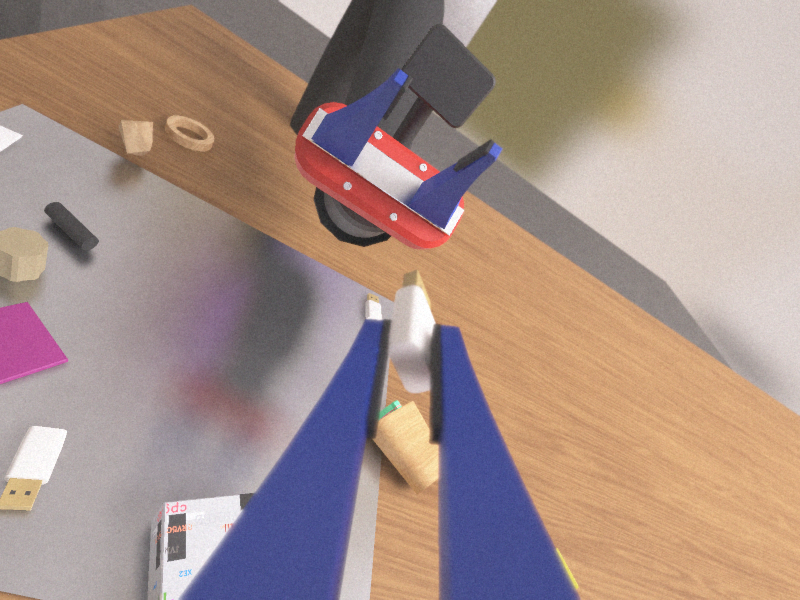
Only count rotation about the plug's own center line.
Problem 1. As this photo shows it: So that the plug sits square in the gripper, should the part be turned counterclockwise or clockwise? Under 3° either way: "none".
Clockwise
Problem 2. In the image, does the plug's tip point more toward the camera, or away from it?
Away
